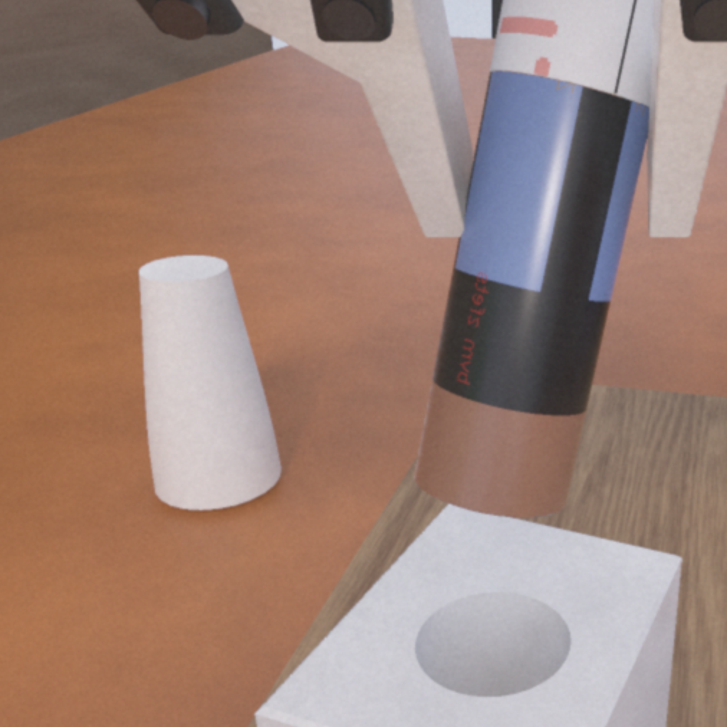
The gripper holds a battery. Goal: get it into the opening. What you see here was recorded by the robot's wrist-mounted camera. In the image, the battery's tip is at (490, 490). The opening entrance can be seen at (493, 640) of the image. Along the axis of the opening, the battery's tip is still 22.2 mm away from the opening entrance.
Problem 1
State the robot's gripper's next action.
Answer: Swing the battery's upper end 11.9° to the left and 13.4° nearer to the camera, pivoting on its lower end. Shift the battery 5 mm nearer to the camera. Then push it straight in.
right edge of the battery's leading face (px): (565, 503)
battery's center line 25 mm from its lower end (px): (526, 312)
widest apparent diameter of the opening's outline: 156 px
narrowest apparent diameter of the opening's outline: 104 px
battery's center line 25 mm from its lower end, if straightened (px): (487, 320)
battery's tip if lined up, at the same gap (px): (491, 510)
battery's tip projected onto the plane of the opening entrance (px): (492, 618)
